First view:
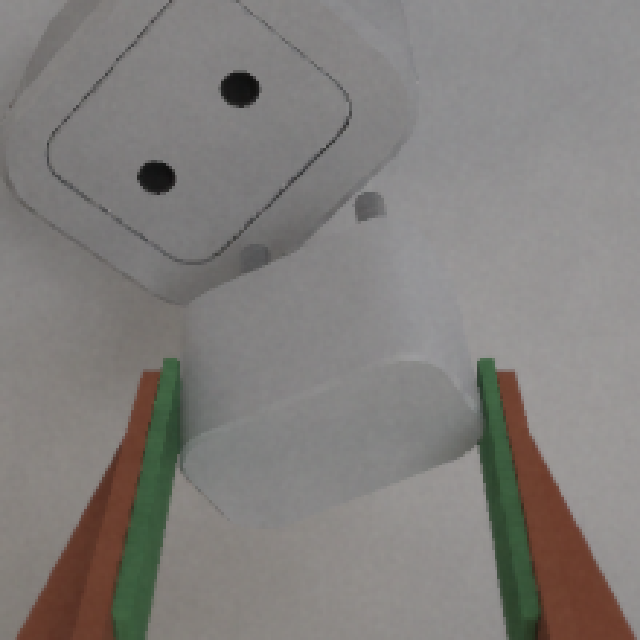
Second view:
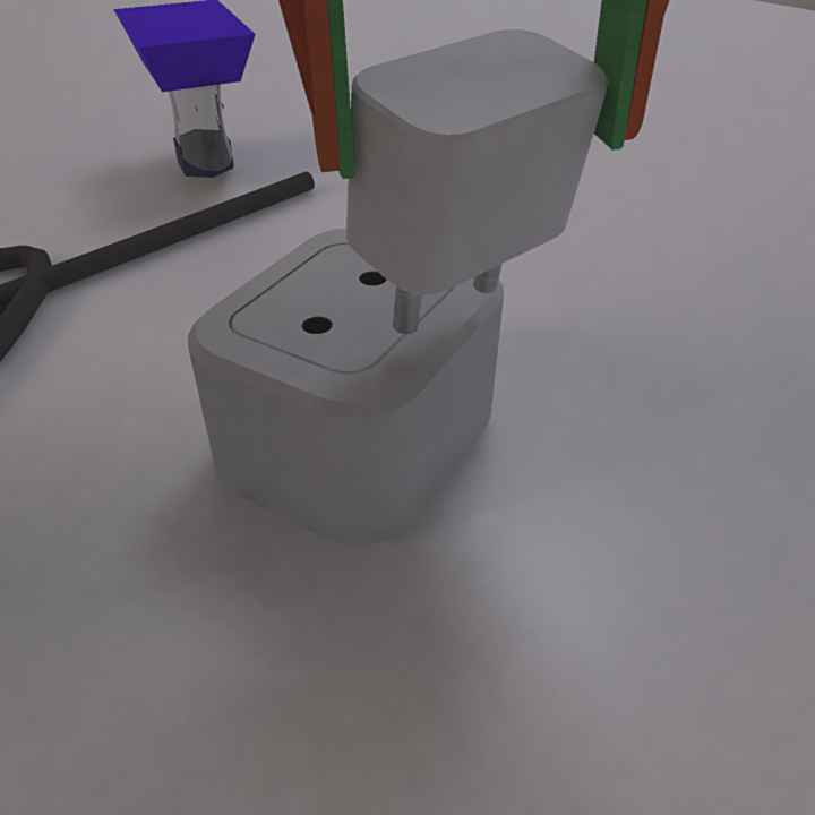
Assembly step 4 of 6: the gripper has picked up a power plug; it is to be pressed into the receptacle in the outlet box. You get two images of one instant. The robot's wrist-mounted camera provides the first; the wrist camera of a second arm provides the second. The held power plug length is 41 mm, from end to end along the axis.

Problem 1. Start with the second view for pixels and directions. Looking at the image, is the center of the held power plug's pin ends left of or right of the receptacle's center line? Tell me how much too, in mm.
18.3 mm right

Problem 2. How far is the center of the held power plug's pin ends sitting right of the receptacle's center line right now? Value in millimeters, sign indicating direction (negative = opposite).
18.3

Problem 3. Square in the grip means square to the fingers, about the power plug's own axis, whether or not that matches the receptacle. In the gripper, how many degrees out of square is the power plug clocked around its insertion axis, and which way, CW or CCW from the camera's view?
28° CCW

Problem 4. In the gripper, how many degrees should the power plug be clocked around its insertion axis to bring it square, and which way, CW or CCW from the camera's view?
28° CW

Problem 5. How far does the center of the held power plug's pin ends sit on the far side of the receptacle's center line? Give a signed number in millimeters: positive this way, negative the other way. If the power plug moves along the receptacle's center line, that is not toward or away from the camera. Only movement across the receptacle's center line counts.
-9.6

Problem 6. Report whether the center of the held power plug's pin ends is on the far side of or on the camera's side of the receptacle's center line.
camera's side

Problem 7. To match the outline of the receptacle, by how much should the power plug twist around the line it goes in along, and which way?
Anticlockwise, 20°.

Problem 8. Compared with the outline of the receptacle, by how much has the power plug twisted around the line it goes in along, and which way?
Clockwise, 20°.

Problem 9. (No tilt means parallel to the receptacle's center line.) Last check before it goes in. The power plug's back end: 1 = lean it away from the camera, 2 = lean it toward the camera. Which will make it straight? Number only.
1

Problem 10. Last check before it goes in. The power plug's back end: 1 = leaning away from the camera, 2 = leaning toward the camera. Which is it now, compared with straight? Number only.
2
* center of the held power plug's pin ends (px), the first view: (310, 227)
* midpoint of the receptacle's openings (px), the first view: (197, 134)
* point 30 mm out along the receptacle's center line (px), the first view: (180, 246)
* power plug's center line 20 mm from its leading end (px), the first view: (320, 323)
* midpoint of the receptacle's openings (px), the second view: (346, 300)
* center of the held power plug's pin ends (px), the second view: (446, 306)
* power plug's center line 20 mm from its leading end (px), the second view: (462, 210)
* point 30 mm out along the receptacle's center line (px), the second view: (338, 146)
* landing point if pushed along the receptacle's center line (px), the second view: (444, 329)
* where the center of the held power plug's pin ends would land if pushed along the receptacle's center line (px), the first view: (310, 210)

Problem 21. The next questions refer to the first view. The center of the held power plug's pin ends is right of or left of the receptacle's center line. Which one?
right
